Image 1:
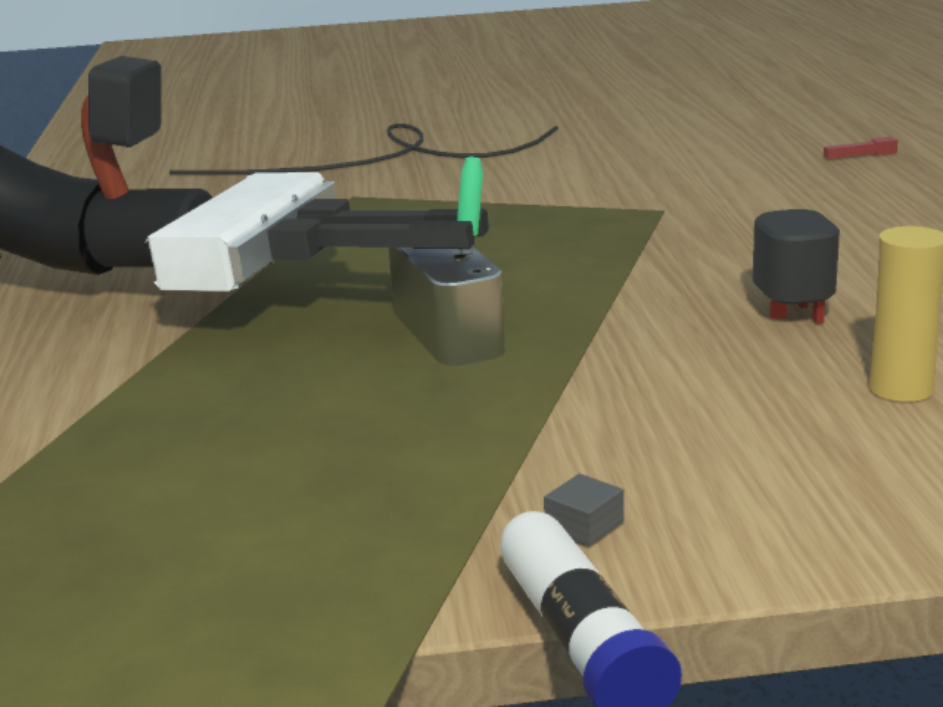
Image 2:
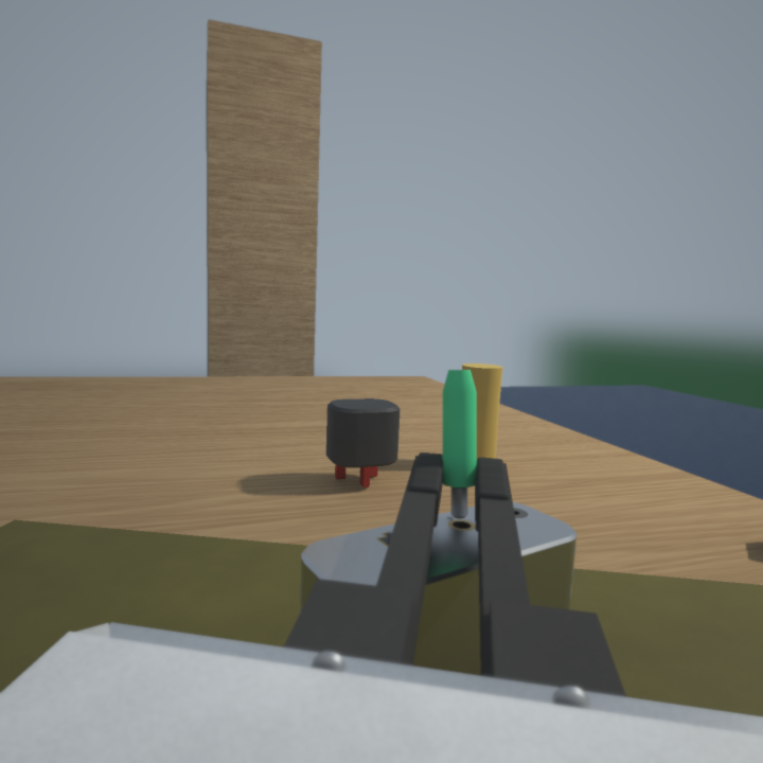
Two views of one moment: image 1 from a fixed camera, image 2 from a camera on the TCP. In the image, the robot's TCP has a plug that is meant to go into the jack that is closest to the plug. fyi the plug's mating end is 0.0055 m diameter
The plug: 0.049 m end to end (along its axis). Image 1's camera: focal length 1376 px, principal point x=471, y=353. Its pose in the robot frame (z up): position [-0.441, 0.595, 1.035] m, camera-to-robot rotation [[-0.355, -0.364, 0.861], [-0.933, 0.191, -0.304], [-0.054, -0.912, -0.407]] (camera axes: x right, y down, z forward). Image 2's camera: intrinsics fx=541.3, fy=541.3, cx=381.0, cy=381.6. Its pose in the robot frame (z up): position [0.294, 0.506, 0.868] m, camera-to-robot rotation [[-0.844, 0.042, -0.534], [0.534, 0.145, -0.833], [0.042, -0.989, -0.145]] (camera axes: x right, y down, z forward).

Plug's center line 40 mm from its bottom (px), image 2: x=459, y=397
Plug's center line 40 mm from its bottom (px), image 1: x=471, y=176
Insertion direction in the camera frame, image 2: [-0.04, 0.99, 0.14]
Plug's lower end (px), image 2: x=459, y=517
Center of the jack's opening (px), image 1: x=460, y=256

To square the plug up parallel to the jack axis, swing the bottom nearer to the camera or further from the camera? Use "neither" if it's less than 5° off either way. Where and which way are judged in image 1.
neither

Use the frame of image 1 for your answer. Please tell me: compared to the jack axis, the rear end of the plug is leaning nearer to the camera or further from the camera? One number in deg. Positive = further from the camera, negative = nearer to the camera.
1
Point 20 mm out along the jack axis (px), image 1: x=457, y=218
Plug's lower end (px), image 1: x=465, y=253
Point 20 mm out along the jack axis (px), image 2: x=465, y=466
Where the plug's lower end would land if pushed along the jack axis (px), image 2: x=459, y=521
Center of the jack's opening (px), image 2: x=461, y=525
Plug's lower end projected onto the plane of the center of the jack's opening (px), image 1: x=465, y=256
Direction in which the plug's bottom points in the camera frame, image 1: [-0.08, 0.92, 0.39]

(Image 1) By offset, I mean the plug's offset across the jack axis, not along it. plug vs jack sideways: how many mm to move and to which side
3 mm, left

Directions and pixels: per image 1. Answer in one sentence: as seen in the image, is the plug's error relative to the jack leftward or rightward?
Its error is rightward.

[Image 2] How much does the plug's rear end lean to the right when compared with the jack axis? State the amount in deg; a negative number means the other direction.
-4

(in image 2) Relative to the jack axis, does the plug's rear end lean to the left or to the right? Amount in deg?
Left, 4°
